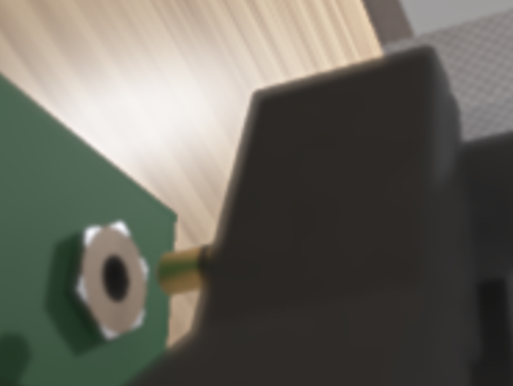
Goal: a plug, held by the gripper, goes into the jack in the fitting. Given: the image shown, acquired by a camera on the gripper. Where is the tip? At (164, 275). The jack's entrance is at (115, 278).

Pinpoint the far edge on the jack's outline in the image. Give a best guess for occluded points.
(128, 275)
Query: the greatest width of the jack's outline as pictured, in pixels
50 px
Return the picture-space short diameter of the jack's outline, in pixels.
28 px
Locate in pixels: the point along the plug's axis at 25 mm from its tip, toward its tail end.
(448, 215)
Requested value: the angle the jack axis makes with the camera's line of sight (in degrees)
57 degrees
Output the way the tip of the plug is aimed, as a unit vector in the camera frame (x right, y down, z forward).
[-0.94, 0.25, 0.24]
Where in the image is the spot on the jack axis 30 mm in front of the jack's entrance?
(456, 196)
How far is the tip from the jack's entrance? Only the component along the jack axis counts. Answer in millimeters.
4.2 mm
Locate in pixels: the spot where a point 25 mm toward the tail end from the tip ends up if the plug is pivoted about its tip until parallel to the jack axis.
(449, 207)
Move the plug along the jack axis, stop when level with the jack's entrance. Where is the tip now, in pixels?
(120, 286)
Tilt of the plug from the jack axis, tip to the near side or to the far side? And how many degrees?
Far side, 3 degrees
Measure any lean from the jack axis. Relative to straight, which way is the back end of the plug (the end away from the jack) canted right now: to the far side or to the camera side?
Camera side
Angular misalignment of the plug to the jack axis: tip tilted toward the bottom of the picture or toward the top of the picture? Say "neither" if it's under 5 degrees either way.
neither
